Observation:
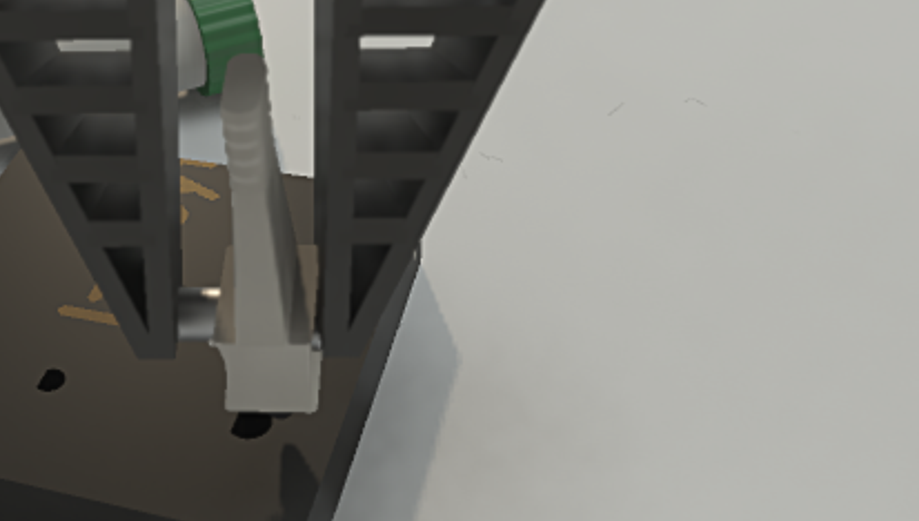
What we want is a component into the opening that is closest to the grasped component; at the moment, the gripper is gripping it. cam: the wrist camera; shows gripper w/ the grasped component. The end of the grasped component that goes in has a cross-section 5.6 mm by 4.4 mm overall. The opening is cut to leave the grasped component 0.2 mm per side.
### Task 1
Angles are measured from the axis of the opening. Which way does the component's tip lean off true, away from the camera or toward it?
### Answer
Away
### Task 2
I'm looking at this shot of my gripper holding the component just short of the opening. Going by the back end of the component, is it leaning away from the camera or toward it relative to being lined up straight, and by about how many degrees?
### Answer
Toward the camera, 5°
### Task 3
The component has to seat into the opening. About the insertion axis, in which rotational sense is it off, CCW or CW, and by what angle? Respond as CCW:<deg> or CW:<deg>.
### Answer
CCW:12
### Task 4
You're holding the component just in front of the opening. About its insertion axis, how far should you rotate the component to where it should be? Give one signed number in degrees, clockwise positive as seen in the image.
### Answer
+12°
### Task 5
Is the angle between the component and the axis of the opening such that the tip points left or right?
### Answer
Right
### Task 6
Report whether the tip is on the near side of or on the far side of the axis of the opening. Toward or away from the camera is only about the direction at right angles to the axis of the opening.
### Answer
Near side
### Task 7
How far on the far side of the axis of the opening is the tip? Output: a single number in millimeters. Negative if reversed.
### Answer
-1
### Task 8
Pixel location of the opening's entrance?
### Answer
x=249, y=421
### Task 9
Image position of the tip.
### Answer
x=281, y=411
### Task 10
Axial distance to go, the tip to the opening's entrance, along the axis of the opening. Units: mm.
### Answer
3 mm
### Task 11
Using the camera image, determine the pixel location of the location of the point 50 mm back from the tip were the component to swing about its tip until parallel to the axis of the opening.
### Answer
x=257, y=58
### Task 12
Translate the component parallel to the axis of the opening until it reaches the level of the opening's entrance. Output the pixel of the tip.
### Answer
x=282, y=425
